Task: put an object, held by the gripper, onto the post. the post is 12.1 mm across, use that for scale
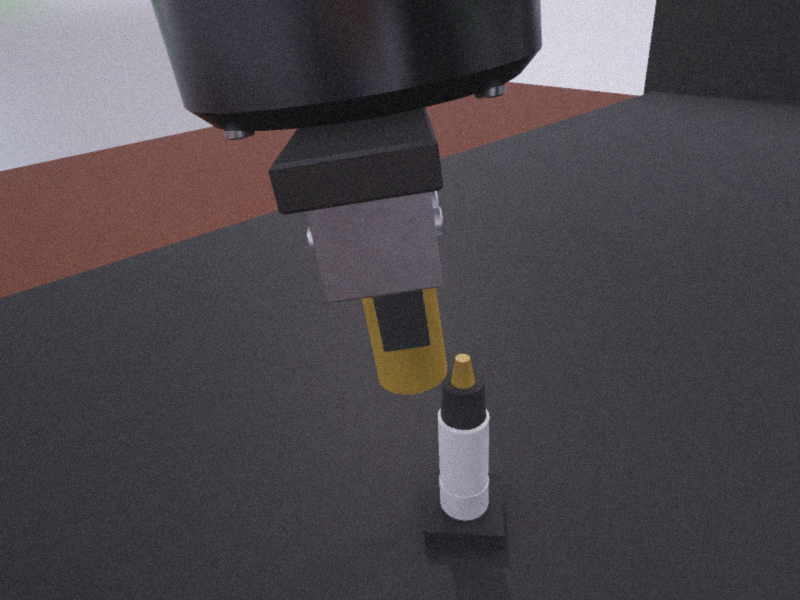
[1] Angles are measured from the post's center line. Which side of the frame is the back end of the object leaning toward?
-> Left
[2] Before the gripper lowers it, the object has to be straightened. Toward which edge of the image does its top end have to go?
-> Right
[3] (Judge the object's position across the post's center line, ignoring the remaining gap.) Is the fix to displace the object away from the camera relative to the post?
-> Yes
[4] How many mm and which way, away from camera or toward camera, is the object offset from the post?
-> 9 mm toward the camera.
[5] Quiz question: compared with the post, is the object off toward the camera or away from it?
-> Toward it
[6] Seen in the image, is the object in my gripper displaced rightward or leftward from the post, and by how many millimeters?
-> Leftward, 12 mm
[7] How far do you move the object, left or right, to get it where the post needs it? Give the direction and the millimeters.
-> 12 mm right
